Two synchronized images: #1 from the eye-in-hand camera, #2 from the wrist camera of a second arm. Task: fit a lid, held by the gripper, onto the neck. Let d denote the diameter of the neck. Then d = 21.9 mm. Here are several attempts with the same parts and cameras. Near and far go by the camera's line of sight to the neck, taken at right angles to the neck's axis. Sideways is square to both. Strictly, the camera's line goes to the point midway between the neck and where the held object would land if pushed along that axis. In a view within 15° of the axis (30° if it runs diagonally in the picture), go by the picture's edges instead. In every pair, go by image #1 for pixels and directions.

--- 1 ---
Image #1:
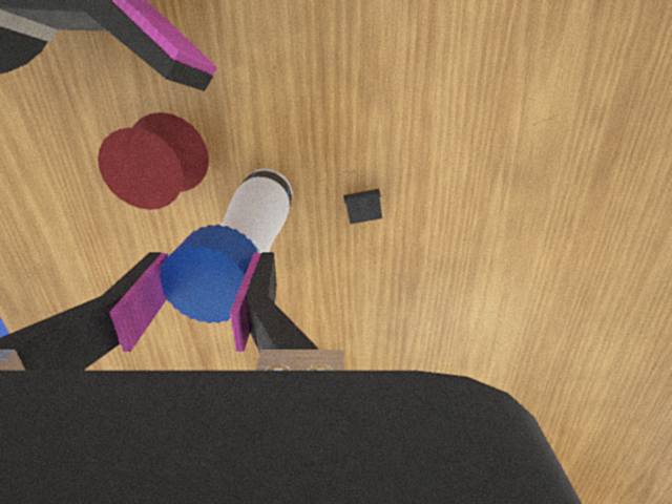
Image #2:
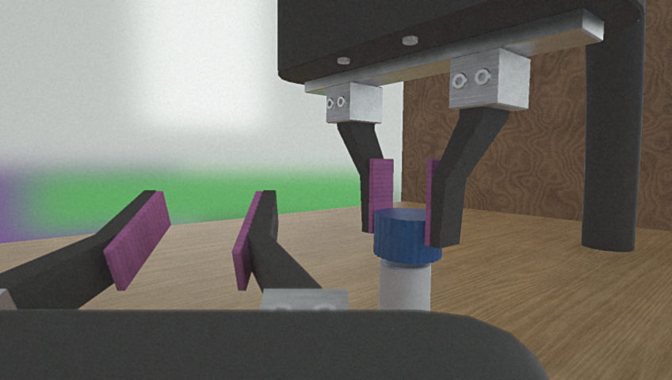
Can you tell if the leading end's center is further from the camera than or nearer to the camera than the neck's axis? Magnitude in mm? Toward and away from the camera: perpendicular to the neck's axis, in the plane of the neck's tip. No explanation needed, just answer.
0 mm
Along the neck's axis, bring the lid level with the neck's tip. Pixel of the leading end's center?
(225, 254)
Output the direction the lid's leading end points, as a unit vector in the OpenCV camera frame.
[0.05, -0.45, 0.89]

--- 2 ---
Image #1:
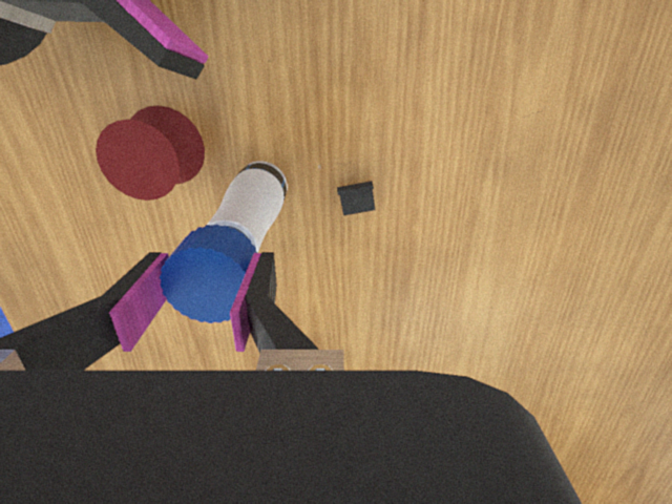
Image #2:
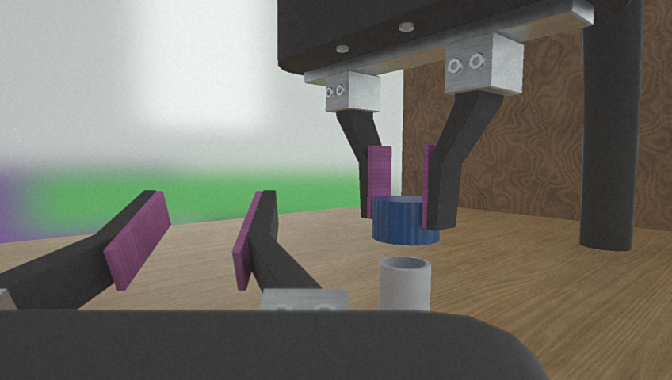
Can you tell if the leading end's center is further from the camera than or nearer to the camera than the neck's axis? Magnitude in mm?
0 mm
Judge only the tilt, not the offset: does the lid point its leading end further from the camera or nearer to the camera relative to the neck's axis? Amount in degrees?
0.0°
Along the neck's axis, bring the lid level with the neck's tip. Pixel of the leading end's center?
(227, 247)
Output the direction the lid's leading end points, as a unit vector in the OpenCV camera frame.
[0.00, -0.47, 0.88]

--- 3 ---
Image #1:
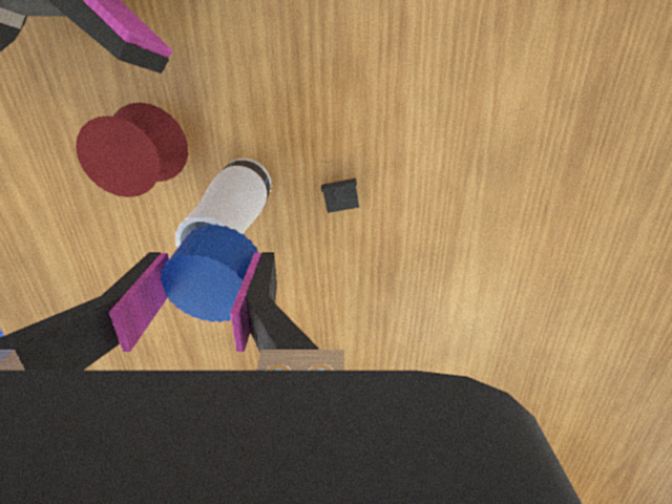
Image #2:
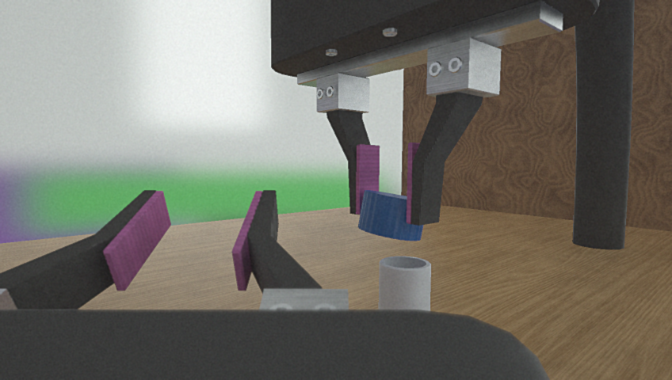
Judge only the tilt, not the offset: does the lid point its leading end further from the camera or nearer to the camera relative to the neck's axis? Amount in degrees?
Nearer, 9.8°
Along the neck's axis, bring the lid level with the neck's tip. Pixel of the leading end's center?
(230, 244)
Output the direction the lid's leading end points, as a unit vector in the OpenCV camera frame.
[0.09, -0.59, 0.80]

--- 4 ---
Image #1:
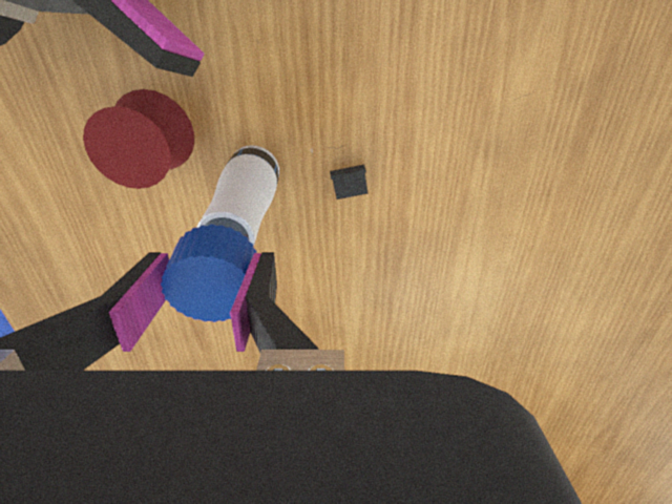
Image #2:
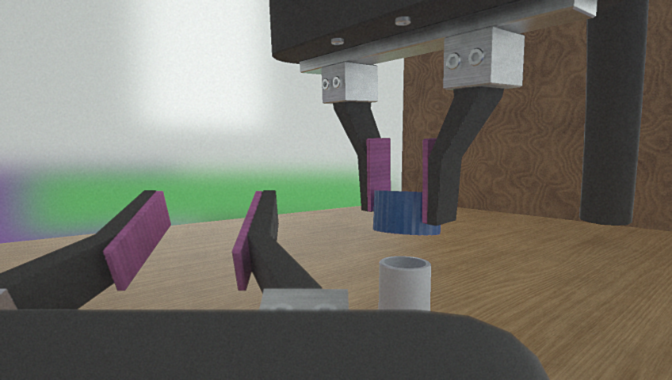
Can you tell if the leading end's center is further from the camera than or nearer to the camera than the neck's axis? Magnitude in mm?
0 mm
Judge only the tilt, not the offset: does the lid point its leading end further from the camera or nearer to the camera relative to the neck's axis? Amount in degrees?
Nearer, 3.3°
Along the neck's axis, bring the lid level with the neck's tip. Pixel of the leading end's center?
(225, 239)
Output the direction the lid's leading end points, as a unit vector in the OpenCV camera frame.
[-0.08, -0.60, 0.80]

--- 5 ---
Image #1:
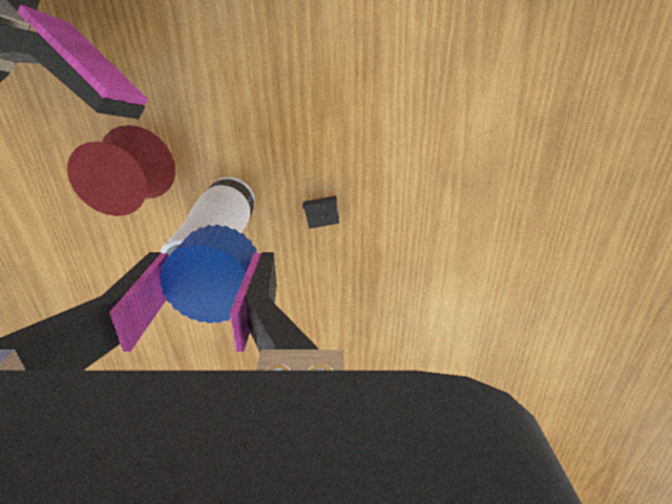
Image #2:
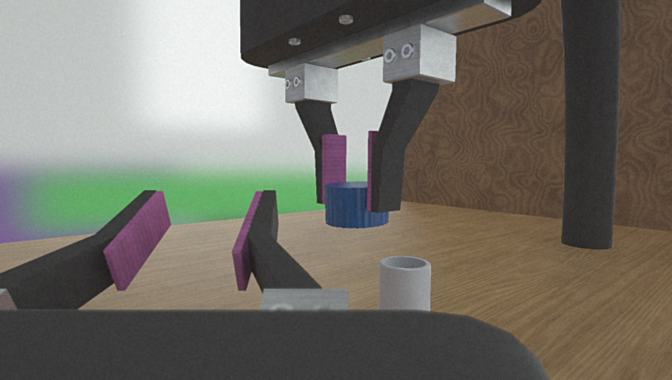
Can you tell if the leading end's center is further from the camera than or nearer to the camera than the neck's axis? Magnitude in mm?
Nearer, 20 mm
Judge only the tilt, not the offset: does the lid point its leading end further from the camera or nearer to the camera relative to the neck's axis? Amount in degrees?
Further, 2.1°
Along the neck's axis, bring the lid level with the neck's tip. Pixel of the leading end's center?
(231, 241)
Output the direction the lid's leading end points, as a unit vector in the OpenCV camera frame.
[0.00, -0.42, 0.91]
